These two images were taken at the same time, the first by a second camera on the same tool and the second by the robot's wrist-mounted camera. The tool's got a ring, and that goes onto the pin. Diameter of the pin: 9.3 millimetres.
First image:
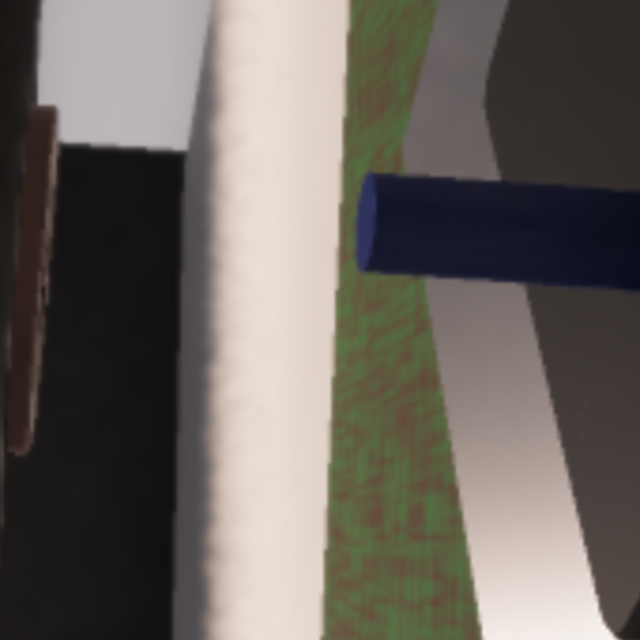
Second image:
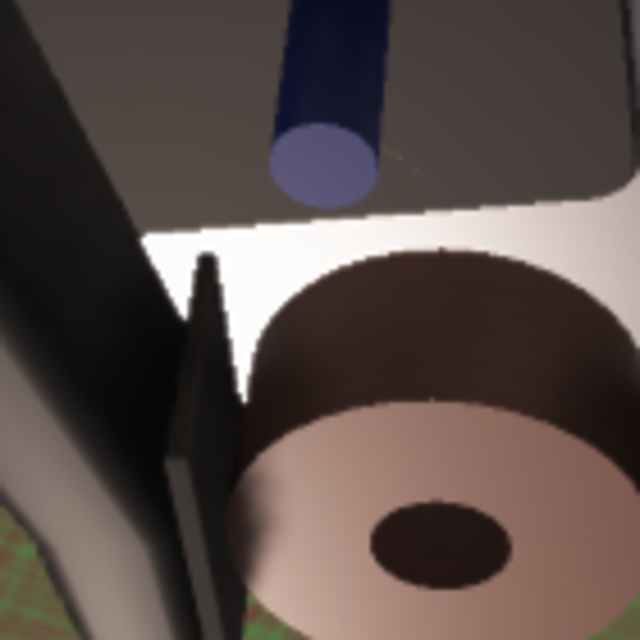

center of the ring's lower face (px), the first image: [44, 280]
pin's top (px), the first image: [365, 222]
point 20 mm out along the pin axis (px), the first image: [148, 207]
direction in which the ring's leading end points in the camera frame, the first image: [1.00, 0.09, -0.03]
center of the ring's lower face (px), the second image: [450, 394]
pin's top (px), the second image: [323, 166]
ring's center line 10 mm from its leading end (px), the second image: [443, 495]
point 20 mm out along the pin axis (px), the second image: [306, 333]
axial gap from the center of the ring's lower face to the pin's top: 29 mm
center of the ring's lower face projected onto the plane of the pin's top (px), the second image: [459, 143]
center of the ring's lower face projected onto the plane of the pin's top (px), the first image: [379, 303]
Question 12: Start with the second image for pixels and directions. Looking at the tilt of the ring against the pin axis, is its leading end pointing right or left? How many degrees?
1° right
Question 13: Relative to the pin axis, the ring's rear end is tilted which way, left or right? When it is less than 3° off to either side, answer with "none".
none
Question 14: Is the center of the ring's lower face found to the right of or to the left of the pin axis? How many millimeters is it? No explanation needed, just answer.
11 mm right
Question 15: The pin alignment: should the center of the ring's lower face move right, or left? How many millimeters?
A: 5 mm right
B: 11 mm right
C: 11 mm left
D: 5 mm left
C
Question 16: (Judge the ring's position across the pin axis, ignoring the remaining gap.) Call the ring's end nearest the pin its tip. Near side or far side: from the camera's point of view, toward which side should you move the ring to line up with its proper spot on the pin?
Far side
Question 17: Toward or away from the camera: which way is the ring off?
Toward the camera
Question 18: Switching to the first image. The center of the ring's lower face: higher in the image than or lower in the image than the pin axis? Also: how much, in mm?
7 mm lower
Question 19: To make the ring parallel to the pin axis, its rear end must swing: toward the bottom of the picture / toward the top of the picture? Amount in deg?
1° down
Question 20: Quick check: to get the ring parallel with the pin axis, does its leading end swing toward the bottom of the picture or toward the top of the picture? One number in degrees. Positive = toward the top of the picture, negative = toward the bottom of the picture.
1
